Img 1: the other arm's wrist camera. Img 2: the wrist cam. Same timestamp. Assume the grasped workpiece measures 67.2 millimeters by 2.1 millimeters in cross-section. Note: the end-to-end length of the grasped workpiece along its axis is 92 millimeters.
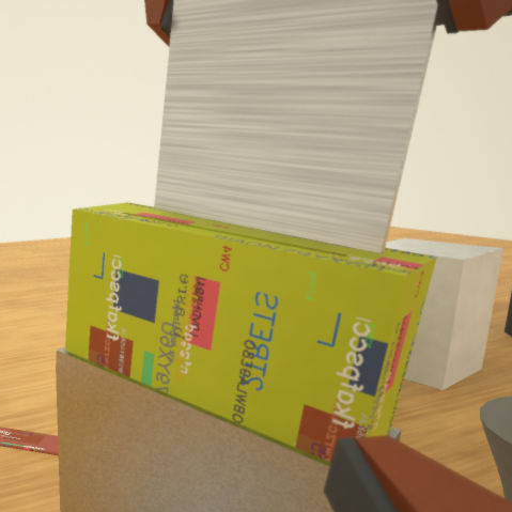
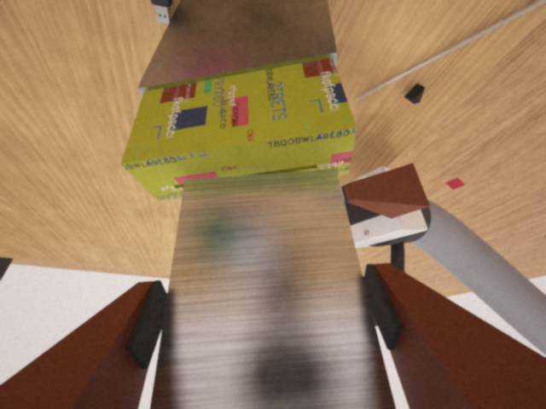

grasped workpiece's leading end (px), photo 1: (251, 227)
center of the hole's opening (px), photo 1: (219, 231)
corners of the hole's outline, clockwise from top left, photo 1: (121, 213), (126, 212), (347, 254), (343, 256)
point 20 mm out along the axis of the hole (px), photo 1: (229, 156)
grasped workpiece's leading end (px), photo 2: (260, 175)
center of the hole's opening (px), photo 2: (244, 177)
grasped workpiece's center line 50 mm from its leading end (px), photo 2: (265, 289)
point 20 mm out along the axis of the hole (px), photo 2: (244, 214)
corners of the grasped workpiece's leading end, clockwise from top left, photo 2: (186, 179), (333, 168), (333, 171), (188, 182)
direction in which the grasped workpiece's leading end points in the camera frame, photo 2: [-0.06, -0.85, 0.53]
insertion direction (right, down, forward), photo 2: [-0.07, -0.85, 0.52]
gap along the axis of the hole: 2.2 mm
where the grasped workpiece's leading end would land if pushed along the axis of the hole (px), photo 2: (260, 171)
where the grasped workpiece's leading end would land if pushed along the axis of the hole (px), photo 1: (250, 235)
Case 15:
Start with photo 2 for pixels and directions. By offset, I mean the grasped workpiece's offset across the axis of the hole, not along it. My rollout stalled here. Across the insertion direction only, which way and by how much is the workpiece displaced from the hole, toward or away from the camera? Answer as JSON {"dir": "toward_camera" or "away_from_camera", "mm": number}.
{"dir": "toward_camera", "mm": 3.7}
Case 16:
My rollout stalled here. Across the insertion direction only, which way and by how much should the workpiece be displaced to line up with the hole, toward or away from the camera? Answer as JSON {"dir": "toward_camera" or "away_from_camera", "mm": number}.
{"dir": "away_from_camera", "mm": 3.7}
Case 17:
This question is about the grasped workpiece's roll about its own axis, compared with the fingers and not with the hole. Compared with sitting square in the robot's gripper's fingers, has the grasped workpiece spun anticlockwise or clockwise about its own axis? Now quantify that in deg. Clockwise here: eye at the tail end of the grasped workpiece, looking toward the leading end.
0°
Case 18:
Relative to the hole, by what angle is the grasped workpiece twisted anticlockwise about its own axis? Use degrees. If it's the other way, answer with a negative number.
-6
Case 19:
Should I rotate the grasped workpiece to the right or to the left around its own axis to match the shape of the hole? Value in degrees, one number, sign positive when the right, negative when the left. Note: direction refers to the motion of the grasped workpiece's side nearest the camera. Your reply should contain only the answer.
-6
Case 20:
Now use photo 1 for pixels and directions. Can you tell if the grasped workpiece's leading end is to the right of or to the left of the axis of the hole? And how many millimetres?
right, 8.1 mm
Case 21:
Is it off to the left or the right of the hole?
right
